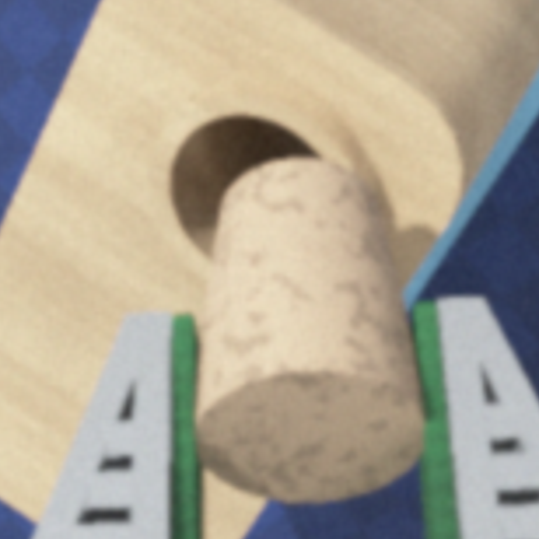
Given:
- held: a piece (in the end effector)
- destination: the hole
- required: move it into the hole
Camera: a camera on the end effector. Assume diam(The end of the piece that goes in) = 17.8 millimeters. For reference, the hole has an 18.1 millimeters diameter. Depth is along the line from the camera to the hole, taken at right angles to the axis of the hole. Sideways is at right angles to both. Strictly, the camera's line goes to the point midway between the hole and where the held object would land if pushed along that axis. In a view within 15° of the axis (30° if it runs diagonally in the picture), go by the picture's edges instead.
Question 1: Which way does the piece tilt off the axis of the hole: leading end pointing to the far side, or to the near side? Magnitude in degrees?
Near side, 6°
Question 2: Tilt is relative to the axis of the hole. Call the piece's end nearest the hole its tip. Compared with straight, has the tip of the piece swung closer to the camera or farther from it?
closer
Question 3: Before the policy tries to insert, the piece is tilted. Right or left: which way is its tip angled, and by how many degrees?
Left, 29 degrees
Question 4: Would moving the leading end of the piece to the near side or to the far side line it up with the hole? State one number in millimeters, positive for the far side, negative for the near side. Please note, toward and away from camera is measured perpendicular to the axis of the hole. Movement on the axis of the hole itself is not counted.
5
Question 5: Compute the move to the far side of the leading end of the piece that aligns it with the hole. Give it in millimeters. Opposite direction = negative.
5
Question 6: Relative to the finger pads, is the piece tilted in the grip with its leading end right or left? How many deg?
0°
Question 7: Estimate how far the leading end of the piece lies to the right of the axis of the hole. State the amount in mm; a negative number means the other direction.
4
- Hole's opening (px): (253, 200)
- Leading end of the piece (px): (299, 214)
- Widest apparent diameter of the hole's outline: 185 px
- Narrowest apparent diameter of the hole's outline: 153 px
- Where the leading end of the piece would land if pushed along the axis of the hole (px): (317, 192)
